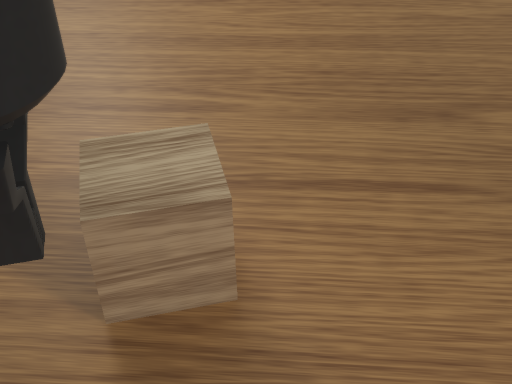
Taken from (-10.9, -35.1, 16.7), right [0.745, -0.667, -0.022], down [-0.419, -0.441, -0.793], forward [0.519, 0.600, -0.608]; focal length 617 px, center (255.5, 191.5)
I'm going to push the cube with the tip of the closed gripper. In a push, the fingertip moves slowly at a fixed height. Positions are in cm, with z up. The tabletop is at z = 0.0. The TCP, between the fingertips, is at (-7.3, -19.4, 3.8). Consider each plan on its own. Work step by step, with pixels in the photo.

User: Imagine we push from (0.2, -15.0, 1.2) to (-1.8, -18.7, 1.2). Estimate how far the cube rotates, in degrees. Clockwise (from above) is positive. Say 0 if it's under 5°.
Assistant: Center of mass: (158, 220)
Path: (149, 164) to (159, 225)
The line of the push goes through the center of mass.
That leaves almost no lever to turn it.
Answer: 0

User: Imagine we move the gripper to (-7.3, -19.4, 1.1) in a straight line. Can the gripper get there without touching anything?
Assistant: Path of the gripper's tip: (14, 250) to (35, 309)
Height above the table: 3.8 cm to 1.1 cm
Nothing is in the way.
Answer: Yes
